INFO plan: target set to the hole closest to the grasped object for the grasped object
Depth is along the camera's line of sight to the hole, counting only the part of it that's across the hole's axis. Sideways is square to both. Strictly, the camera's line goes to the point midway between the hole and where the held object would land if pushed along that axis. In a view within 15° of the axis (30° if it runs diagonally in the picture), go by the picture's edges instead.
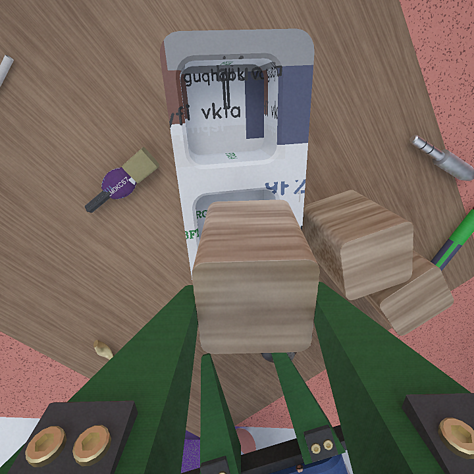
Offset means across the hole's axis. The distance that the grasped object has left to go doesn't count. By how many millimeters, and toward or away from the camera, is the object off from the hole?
1.7 mm toward the camera.

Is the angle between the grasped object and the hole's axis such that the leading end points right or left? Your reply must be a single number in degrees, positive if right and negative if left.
9

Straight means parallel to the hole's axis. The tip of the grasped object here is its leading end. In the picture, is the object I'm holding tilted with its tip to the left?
No

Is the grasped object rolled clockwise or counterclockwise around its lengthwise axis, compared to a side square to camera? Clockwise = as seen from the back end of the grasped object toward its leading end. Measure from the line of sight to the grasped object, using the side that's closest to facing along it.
clockwise
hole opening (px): (238, 231)
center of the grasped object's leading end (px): (249, 237)
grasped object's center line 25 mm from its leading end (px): (251, 261)
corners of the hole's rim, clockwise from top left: (194, 197), (276, 189), (275, 259), (202, 268)
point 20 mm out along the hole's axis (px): (244, 246)
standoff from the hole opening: 16.0 mm
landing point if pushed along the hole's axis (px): (243, 225)
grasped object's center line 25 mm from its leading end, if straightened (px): (260, 261)
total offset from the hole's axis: 4.7 mm
